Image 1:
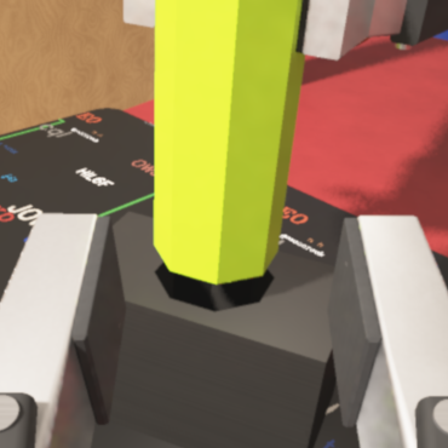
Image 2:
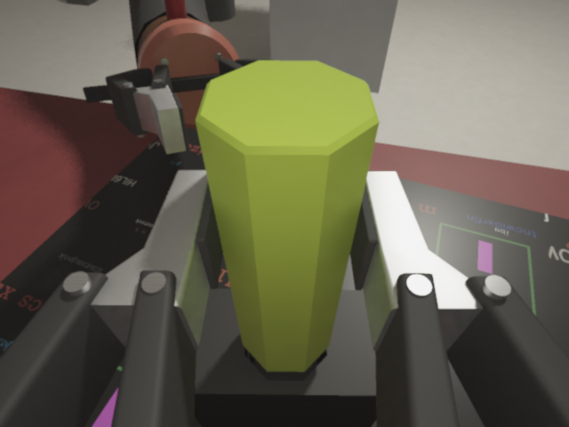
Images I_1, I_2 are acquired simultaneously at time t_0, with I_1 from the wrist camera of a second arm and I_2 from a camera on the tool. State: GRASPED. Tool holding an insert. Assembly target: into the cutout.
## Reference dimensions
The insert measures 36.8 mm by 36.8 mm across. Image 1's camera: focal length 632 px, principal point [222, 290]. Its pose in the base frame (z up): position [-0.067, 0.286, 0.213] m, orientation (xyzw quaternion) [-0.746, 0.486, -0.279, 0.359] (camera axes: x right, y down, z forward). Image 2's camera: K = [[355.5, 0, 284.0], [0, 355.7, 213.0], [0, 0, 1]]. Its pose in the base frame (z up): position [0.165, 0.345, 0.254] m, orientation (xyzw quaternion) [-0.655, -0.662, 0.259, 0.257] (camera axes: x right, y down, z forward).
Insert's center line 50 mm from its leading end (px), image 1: [227, 98]
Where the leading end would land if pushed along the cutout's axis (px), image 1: [214, 274]
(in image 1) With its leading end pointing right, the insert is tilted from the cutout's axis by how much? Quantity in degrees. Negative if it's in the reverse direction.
0.0
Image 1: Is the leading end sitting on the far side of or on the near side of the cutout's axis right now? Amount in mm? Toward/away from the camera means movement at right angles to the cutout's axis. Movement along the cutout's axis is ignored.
0.0 mm
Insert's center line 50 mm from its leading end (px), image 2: [286, 264]
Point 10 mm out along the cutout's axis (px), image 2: [285, 328]
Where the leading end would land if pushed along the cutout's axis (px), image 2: [286, 338]
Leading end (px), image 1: [216, 250]
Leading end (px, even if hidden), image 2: [286, 329]
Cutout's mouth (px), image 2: [285, 338]
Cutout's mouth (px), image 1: [214, 274]
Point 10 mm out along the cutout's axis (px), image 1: [216, 249]
